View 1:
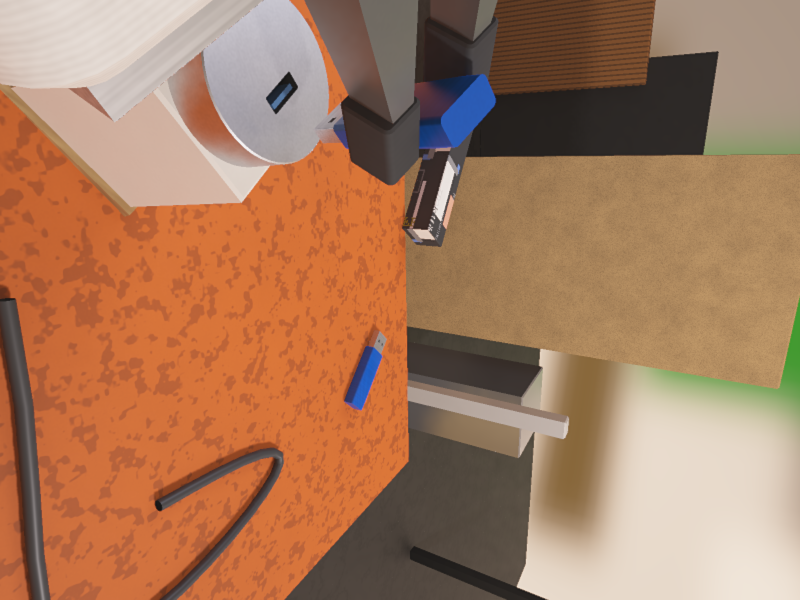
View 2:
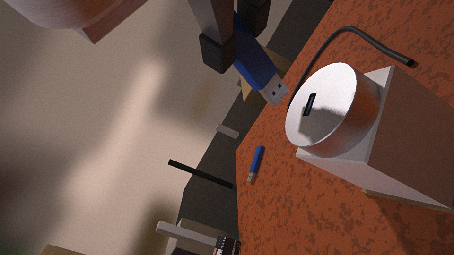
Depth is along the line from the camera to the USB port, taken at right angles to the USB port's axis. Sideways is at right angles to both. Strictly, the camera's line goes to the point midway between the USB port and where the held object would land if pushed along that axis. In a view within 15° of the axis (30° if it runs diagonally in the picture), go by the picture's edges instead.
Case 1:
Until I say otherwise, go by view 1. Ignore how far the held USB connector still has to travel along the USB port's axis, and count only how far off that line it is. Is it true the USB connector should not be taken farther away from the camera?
Yes
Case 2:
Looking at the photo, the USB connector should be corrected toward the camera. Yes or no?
Yes
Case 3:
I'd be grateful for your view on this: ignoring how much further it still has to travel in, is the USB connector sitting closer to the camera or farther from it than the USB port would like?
farther
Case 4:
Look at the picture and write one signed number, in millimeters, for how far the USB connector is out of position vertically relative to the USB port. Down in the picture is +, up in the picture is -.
+9.1 mm
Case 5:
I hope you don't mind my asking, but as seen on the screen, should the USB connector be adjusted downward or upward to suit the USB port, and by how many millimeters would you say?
Upward, 9.1 mm
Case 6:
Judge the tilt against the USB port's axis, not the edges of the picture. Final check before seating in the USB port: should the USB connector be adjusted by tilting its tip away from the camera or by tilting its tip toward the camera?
It should be adjusted by tilting its tip 20.4° toward the camera.
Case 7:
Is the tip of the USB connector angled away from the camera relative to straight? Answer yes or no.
yes
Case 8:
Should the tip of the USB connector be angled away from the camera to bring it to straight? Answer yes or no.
no
